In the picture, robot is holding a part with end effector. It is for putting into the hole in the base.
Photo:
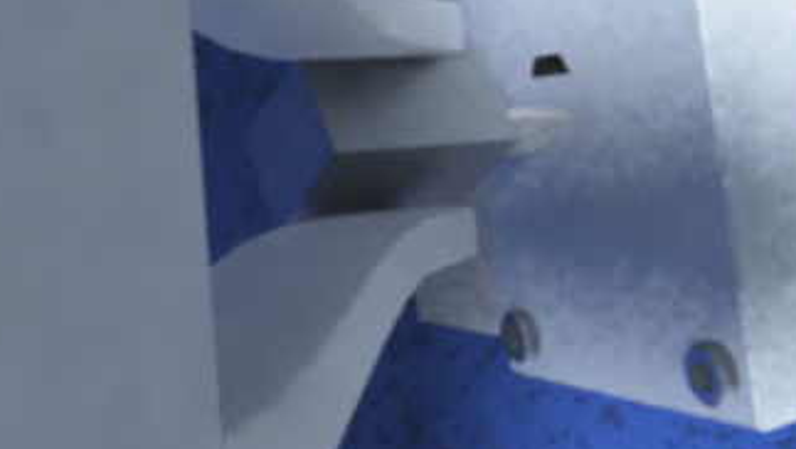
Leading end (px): [553, 126]
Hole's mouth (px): [548, 65]
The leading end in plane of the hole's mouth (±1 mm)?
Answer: Yes
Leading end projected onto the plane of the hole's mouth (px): [558, 125]
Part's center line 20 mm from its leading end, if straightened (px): [395, 155]
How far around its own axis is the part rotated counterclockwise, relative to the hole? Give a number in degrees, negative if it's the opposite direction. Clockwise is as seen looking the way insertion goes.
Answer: 31
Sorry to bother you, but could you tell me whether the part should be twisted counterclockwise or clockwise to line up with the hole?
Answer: Clockwise
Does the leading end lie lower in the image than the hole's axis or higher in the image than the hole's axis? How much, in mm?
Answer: 7 mm lower
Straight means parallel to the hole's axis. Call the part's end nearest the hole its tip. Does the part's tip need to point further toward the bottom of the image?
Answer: No
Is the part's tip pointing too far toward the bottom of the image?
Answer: Yes
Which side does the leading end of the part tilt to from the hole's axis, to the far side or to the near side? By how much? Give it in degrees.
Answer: 7° to the far side
